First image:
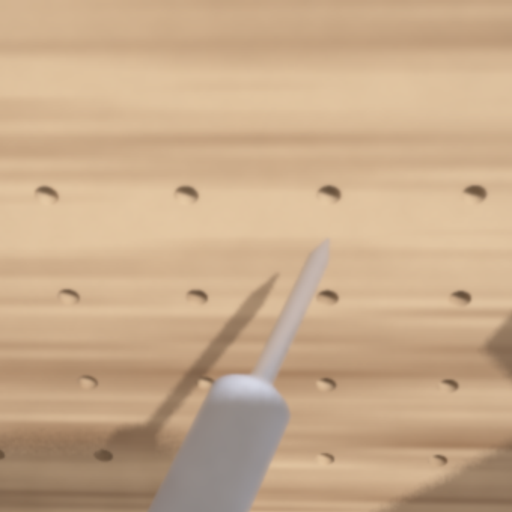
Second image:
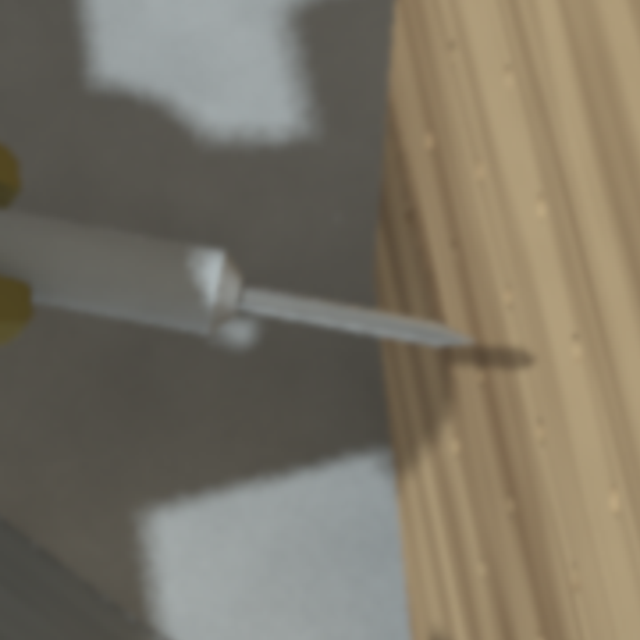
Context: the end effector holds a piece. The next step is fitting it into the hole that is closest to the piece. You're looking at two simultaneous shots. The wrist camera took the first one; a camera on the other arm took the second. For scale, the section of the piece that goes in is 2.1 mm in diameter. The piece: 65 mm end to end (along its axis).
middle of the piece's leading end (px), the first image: x=328, y=238
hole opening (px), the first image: x=328, y=195
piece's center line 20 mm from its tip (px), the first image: x=256, y=390
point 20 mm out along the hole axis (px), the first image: x=327, y=338
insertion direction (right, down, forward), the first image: [0.06, -0.78, 0.63]
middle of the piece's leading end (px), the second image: x=474, y=341
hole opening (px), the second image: x=576, y=348
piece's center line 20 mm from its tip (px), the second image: x=237, y=296
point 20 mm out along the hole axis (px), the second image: x=342, y=364
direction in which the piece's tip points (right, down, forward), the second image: [0.98, 0.19, -0.07]
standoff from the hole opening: 9.2 mm
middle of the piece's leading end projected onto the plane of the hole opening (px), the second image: x=582, y=333
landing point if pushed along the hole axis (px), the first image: x=328, y=177
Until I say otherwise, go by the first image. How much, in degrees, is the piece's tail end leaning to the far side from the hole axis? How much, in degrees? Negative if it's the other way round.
0
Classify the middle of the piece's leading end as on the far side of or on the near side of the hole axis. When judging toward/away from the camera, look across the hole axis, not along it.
near side
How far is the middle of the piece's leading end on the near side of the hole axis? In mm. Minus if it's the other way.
2.3
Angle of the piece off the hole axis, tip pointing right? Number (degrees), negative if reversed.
17
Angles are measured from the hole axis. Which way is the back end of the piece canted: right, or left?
It's canted left.
